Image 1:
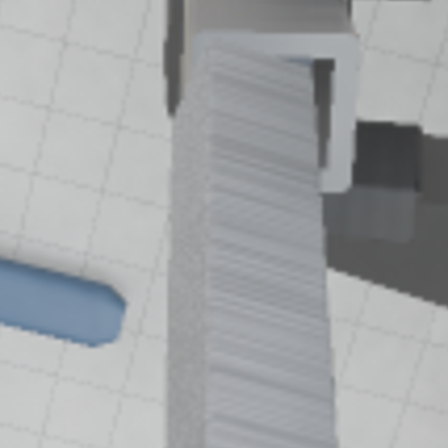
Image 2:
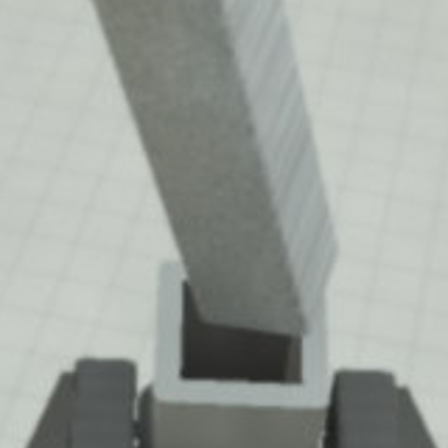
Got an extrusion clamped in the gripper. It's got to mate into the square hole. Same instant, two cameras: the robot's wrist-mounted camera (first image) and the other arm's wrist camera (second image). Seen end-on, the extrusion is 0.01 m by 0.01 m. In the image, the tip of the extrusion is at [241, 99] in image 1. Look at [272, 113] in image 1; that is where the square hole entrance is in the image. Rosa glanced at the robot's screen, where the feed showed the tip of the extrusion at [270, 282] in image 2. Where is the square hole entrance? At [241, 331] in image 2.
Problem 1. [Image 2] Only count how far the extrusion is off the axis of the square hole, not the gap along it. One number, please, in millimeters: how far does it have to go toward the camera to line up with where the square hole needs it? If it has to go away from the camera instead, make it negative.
+3.3 mm
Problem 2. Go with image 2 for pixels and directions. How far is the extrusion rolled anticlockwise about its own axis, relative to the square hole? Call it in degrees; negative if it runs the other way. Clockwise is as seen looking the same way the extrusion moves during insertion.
-18
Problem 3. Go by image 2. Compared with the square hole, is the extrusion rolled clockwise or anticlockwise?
Clockwise
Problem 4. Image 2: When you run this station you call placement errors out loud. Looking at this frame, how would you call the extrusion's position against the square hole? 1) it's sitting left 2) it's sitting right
2
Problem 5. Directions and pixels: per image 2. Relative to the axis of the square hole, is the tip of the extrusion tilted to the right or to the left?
Right
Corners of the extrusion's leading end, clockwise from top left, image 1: [207, 36], [315, 69], [274, 159], [169, 127]
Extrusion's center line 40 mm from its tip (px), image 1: [247, 385]
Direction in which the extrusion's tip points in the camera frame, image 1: [0.04, -0.61, 0.79]
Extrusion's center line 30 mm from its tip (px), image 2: [199, 31]
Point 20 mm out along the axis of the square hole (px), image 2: [259, 183]
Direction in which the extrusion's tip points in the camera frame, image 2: [0.22, 0.65, 0.73]
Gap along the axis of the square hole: 3.1 mm
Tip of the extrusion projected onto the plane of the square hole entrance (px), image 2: [267, 304]
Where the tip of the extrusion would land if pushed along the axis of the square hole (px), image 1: [239, 88]
